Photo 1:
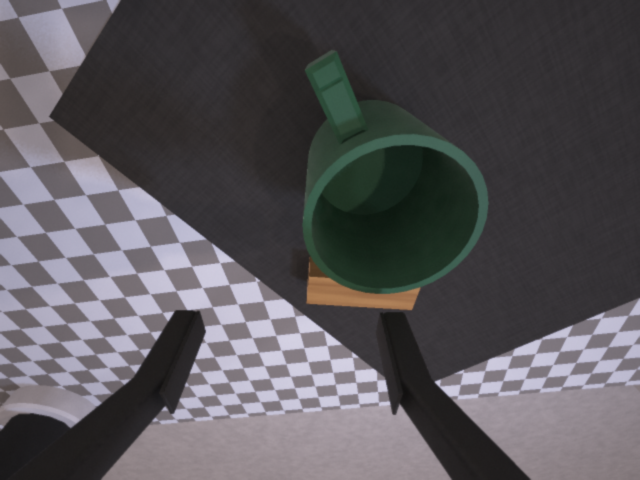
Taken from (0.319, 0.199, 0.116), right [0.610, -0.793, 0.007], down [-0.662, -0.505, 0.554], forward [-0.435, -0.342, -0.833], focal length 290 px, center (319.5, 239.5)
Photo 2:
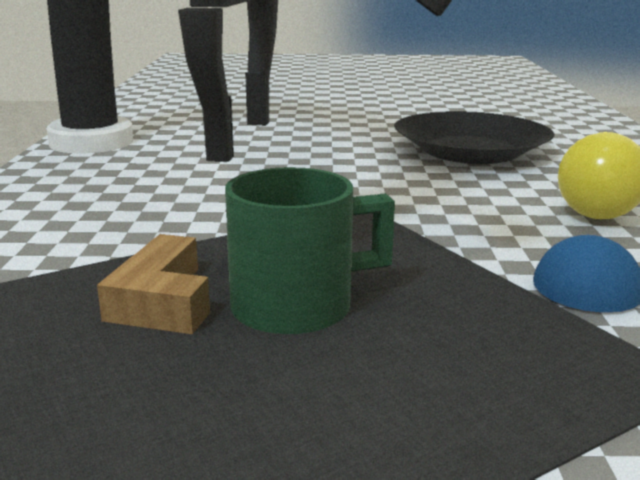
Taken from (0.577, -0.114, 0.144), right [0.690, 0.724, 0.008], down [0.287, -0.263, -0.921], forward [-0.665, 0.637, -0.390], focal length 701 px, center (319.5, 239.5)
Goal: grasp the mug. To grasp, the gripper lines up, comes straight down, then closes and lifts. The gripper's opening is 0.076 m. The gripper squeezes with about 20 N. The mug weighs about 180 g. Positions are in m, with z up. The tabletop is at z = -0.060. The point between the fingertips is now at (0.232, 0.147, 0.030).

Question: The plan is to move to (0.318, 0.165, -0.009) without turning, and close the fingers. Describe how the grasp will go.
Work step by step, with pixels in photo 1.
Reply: Open fingertips: (288, 109) and (477, 113)
Their height above the table: 0.051 m
Way in: clear.
The fingers overlap it by 0.025 m from their tips.
Width at the pads: 0.042 m
Once gripped, the pads press on it head-on.
Weight: about 180 g
Center of mass: (371, 175), 0.031 m horizontally from the middle of where it's gripped
The pads can hold that.
Answer: It's held firmly, and lifts cleanly.
